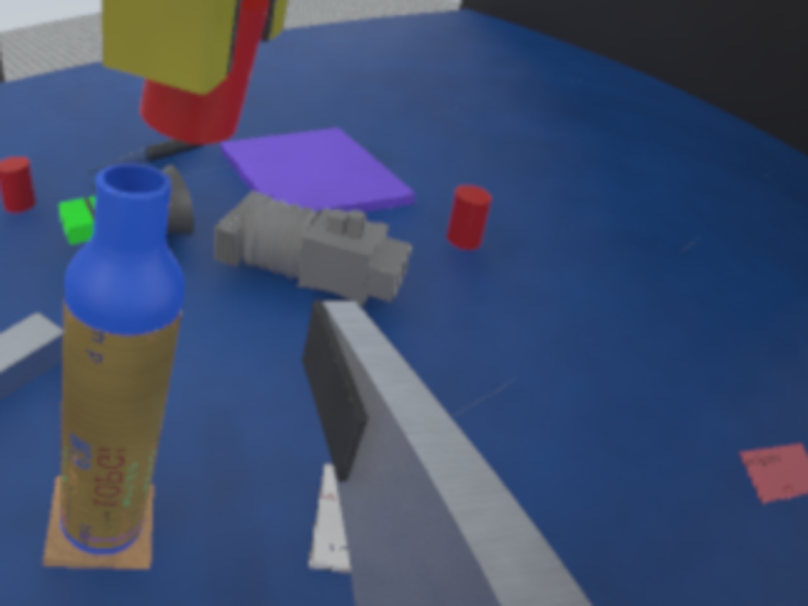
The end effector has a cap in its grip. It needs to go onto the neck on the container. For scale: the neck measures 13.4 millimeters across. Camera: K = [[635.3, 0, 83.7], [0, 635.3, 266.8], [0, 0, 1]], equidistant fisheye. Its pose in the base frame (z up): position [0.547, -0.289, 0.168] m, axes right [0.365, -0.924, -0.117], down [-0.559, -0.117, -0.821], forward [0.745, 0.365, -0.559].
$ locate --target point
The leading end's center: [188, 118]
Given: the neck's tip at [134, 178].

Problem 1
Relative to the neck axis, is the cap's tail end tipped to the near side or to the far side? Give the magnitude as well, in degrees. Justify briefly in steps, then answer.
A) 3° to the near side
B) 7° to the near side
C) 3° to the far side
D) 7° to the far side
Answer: If it were straight, the cap would be seen about 69° from end-on
It's seen about 62° from end-on
Its tail end leans 69 - 62 = 7° to the near side, so its leading end points to the far side
Final answer: B
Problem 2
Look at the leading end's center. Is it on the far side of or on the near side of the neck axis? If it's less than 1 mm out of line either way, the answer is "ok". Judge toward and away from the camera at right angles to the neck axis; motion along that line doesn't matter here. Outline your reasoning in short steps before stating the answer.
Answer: Leading end at [188, 118], neck at [134, 178]
Gap along the axis ≈ 9.3 mm
Pushed straight on, it lands at [182, 163]
Its miss has a component of 20.3 px to the far side
Scale that way ≈ 2.37 px/mm
Offset = 20.3 / 2.37 = 8.6 mm
Final answer: far side
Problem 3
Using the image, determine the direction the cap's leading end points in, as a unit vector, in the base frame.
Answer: [0.07, 0.25, -0.97]
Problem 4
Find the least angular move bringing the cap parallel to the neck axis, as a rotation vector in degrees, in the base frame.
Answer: [-6, 6, 1]
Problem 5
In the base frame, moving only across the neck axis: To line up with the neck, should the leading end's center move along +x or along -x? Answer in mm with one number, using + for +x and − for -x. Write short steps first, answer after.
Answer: Move right ≈ -8.6 mm, along [0.22, -0.96, -0.15]
Move to the far side ≈ -8.5 mm, along [0.97, 0.23, -0.01]
x: -8.6 × 0.22 + -8.5 × 0.97 = -10.1 mm
Final answer: -10.1
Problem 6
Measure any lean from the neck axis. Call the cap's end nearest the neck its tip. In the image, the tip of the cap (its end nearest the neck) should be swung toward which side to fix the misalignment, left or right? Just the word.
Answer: right
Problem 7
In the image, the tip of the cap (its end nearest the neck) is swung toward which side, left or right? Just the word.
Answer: left
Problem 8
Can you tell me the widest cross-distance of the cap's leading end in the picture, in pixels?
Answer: 98 px
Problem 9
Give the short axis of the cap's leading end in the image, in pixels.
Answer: 46 px
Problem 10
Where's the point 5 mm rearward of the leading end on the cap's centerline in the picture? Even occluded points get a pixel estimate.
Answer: [193, 94]
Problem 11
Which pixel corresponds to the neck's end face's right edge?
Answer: [171, 183]
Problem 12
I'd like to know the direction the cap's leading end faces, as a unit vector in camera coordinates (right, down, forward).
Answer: [-0.10, 0.72, 0.68]
